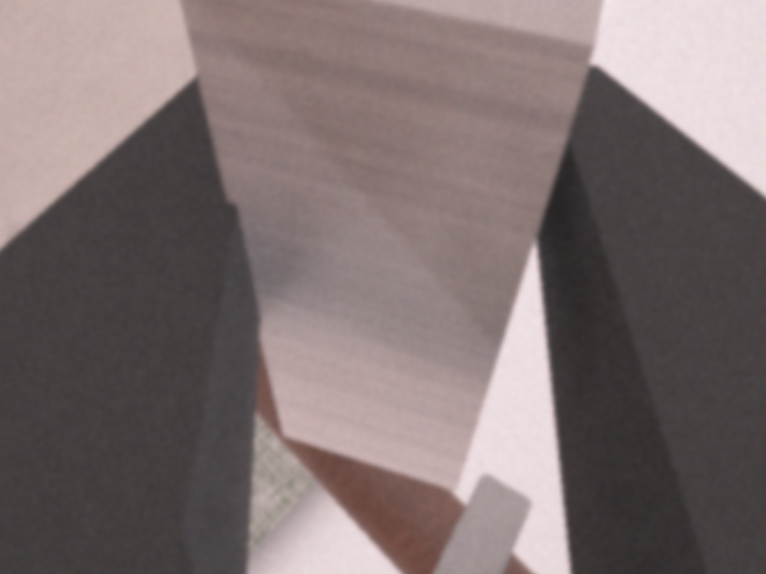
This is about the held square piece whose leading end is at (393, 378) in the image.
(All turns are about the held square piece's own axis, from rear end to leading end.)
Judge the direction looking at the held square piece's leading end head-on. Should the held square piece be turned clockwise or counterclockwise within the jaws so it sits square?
Clockwise
